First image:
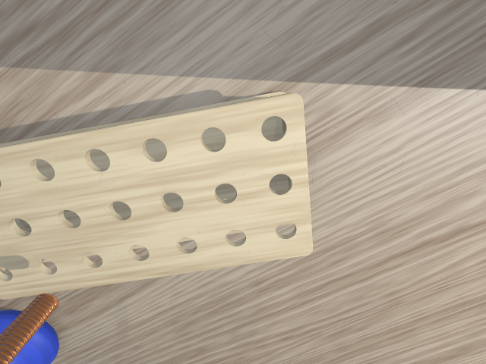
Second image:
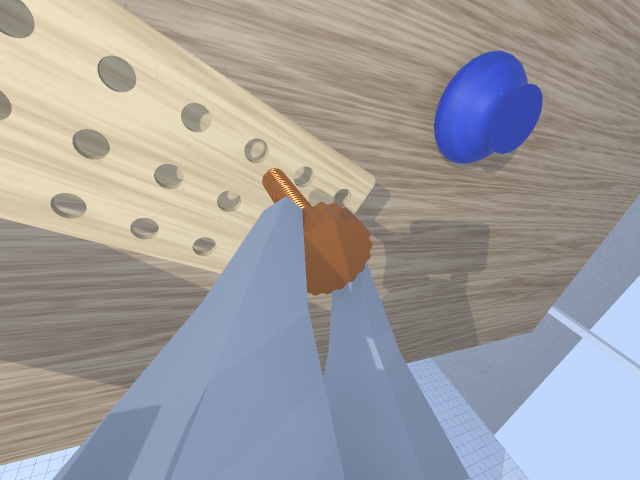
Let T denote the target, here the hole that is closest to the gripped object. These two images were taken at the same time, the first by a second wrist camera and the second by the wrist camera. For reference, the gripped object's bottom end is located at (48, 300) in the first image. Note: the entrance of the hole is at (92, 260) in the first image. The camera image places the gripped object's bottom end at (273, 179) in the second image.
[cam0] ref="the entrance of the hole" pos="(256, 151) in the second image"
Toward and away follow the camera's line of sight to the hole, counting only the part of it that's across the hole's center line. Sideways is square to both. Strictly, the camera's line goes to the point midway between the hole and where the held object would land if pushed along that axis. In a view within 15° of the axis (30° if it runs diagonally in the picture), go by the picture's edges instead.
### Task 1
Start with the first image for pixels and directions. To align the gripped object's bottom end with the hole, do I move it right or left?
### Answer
Right

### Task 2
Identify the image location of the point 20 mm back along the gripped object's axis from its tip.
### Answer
(6, 347)

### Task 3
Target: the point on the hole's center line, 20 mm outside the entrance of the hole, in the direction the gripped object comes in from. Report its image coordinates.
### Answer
(68, 288)

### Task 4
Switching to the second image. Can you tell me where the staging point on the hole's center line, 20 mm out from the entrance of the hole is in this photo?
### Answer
(267, 165)

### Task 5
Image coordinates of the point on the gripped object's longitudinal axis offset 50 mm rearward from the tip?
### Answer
(322, 247)

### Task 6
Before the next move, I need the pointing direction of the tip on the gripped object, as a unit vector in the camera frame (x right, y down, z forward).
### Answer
[-0.38, -0.52, 0.77]

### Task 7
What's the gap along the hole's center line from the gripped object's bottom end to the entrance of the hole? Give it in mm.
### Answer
28.4 mm

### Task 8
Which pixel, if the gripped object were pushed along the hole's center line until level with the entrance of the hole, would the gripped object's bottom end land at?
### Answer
(258, 157)

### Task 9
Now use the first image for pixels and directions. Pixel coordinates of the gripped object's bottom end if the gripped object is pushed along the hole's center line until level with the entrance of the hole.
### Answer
(86, 257)
